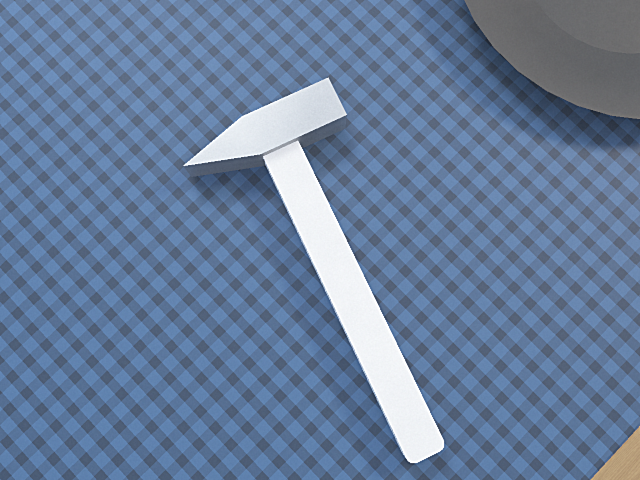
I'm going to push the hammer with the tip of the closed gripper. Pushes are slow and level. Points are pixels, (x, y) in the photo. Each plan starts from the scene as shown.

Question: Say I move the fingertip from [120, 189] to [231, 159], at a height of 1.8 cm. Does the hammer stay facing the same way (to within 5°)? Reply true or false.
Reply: true

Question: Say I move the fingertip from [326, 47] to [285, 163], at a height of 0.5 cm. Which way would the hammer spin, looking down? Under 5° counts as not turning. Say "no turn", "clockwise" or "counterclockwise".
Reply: clockwise

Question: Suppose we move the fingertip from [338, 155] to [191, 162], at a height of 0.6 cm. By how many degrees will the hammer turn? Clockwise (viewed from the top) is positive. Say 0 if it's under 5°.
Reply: 49

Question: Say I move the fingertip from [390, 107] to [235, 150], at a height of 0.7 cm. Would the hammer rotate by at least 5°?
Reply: Yes

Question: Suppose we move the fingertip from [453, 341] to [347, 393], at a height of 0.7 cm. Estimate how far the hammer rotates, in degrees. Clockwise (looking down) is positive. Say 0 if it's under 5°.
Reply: 17

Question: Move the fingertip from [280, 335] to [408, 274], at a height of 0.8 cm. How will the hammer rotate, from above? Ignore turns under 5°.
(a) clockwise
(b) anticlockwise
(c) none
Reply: b

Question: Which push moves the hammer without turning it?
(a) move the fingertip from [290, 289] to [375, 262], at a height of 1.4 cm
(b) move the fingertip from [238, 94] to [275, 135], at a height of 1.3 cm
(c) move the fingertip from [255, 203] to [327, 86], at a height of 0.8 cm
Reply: (b)
